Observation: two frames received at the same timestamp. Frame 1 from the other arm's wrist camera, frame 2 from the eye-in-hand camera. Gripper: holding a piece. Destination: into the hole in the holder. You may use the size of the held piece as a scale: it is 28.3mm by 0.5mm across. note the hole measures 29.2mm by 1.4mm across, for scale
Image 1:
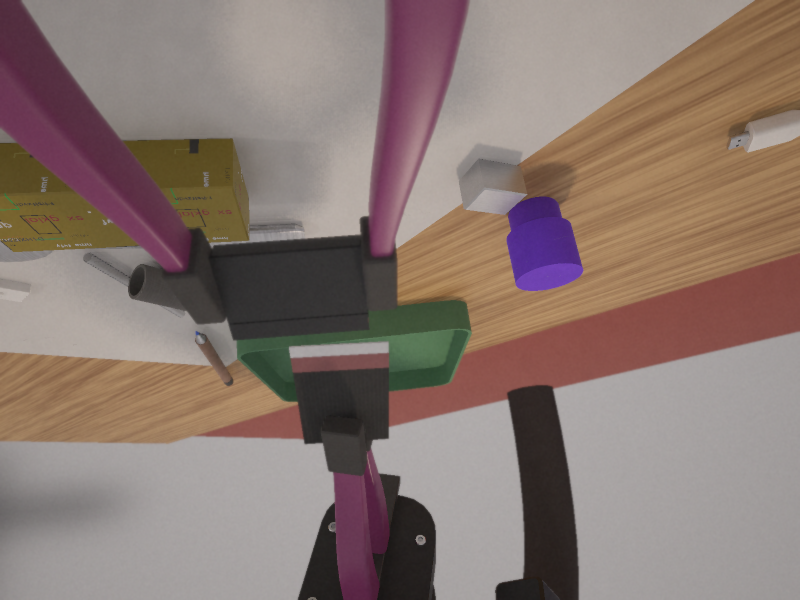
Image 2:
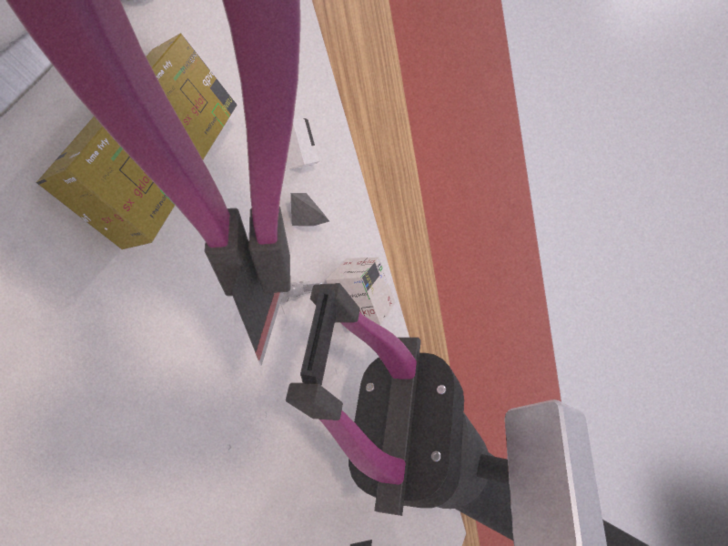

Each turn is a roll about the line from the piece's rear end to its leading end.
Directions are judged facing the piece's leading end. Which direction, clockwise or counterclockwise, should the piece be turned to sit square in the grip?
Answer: clockwise
